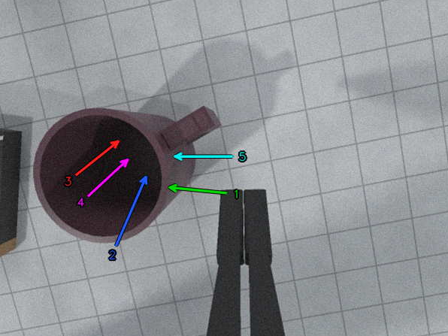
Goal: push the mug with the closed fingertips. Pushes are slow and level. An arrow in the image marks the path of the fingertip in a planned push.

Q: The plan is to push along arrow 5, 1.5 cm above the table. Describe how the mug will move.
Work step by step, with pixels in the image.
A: The push goes from [231, 156] to [175, 156].
In the image, it goes mostly left.
The center of mass is at [143, 159]. Projected to the push's height, it's at [154, 155].
The push's line passes through the center of mass.
Pushing left, through the center of mass, slides it with almost no turn.
Answer: It slides along with almost no turn.
